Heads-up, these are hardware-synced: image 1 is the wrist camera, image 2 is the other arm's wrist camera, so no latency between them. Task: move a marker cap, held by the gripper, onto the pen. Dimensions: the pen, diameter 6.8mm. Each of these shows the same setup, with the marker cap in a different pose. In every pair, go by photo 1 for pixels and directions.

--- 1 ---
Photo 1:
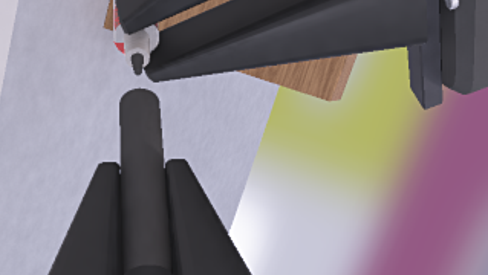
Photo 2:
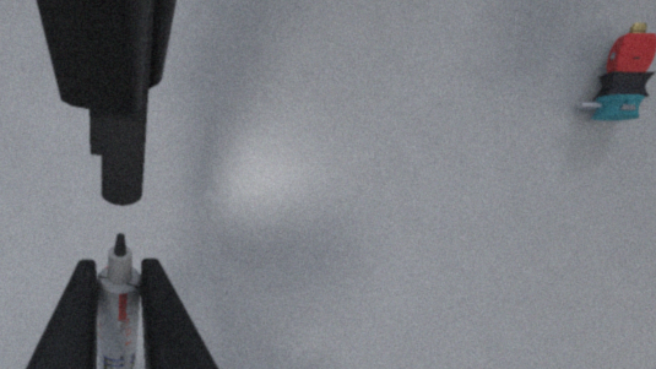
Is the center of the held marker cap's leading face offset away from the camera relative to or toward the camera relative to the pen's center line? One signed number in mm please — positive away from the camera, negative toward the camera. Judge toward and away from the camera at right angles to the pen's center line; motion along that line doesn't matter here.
0.0
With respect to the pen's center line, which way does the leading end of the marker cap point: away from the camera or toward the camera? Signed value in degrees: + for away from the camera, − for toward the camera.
0
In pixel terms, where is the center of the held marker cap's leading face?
(139, 103)
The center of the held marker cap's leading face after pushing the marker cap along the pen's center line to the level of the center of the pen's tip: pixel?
(138, 72)

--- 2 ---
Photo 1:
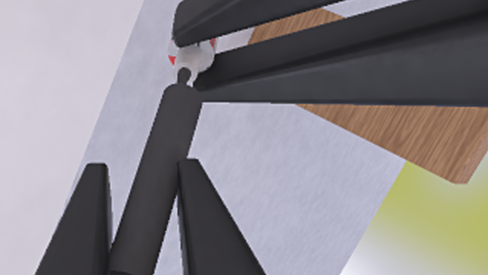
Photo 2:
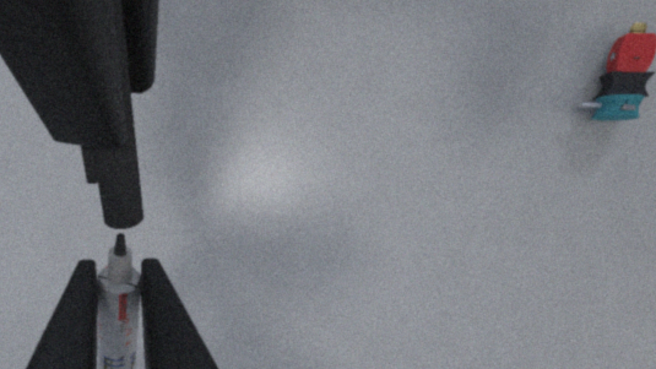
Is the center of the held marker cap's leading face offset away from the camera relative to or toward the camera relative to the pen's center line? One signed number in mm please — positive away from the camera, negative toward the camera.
-1.6
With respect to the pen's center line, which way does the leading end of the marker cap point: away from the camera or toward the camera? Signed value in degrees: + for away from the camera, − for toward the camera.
-10
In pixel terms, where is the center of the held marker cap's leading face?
(183, 97)
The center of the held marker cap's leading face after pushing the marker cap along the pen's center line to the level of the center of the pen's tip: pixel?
(187, 82)
